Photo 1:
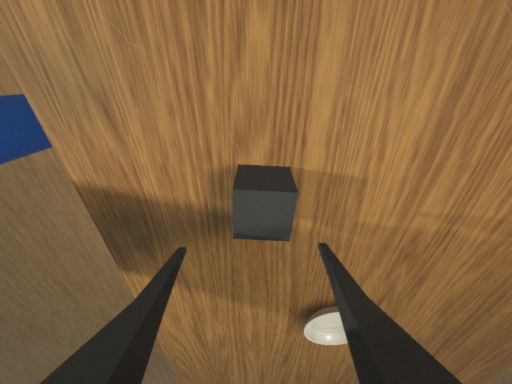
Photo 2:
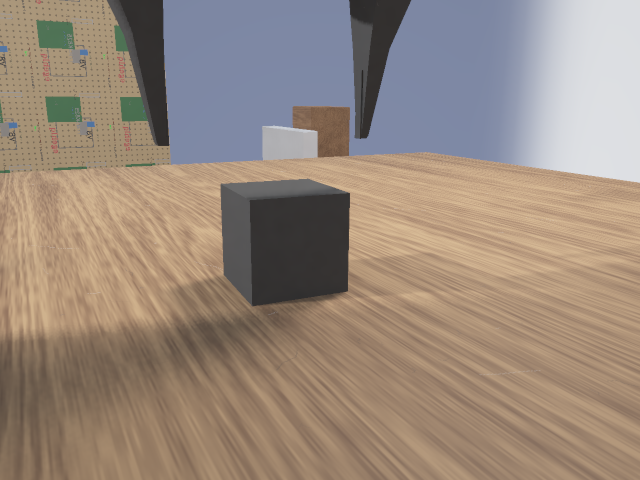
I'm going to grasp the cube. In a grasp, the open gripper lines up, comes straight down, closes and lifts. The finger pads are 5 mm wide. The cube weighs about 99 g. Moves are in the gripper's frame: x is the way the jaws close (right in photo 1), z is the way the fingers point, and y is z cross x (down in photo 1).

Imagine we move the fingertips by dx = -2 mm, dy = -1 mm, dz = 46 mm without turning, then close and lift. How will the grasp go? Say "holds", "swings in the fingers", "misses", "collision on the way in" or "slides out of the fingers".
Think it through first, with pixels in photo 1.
Open fingertips: (200, 209) and (302, 205)
Their height above the table: 24 mm
Way in: clear.
The fingers overlap it by 23 mm from their tips.
Width at the pads: 48 mm
Once gripped, the pads press on it about 5° from head-on.
Weight: about 99 g
Center of mass: (262, 200), 7 mm horizontally from the middle of where it's gripped
The pads can hold that.
Answer: holds
